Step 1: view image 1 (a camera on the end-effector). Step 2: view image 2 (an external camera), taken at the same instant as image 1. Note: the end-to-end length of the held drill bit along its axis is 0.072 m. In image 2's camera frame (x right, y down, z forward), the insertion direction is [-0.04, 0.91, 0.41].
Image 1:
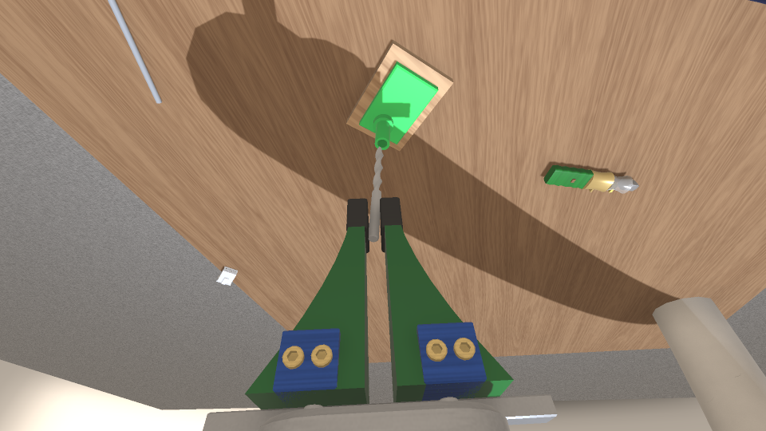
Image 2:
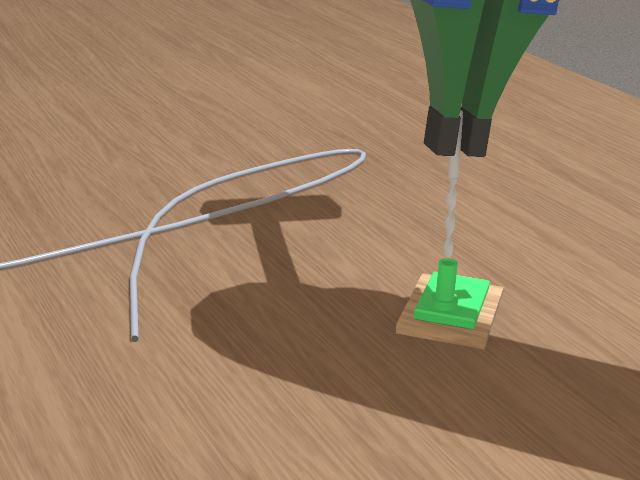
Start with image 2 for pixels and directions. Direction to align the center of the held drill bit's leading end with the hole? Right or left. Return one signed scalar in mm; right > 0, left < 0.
+0.6
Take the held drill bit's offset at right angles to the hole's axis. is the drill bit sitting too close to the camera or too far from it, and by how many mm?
too close to the camera, 1.8 mm
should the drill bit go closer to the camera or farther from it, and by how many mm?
farther from the camera, 1.8 mm
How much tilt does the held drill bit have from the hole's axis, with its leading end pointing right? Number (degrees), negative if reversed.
+2
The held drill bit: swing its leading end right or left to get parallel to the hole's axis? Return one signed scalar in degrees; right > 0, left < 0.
-2
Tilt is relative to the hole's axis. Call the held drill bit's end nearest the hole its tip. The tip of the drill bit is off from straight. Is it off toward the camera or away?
toward
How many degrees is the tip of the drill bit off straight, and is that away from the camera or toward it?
3°, toward the camera
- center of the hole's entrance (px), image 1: (382, 144)
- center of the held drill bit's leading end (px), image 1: (380, 150)
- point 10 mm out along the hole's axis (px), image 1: (381, 154)
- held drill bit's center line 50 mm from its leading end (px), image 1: (375, 206)
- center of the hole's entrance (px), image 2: (448, 262)
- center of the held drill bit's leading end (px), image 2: (447, 255)
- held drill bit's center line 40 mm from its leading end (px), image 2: (453, 177)
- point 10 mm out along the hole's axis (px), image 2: (450, 243)
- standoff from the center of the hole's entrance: 4.2 mm
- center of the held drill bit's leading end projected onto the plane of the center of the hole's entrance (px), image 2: (446, 263)
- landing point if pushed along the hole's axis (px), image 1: (380, 145)
